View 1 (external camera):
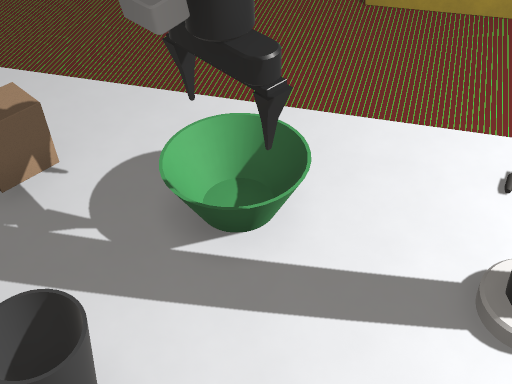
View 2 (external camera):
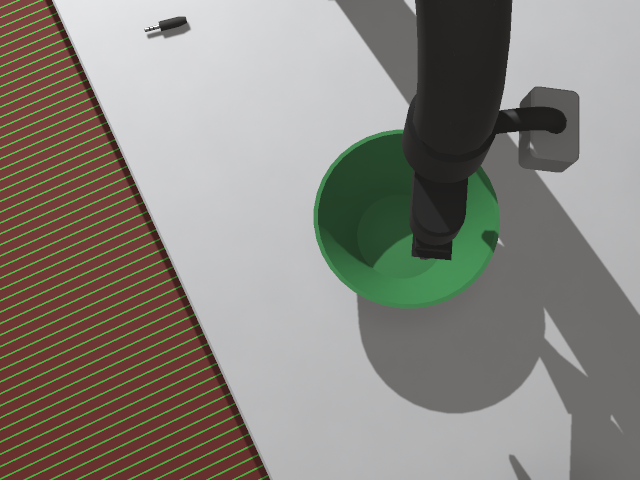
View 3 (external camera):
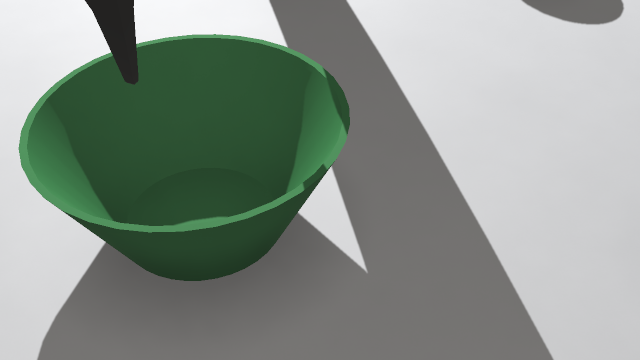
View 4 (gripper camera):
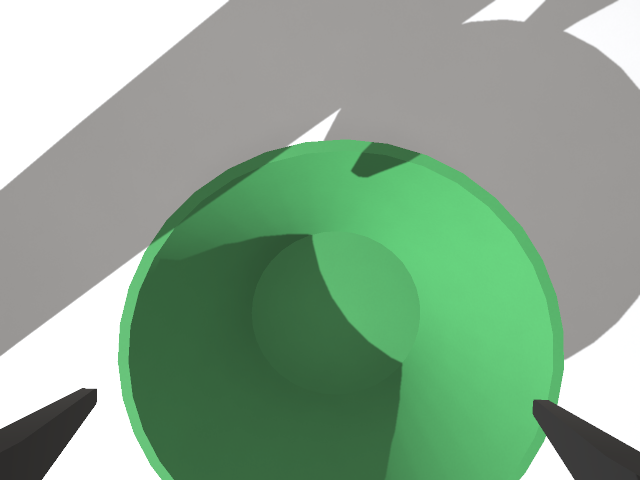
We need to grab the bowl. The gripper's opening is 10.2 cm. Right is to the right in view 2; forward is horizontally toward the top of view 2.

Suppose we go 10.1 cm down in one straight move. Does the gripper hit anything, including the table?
Yes
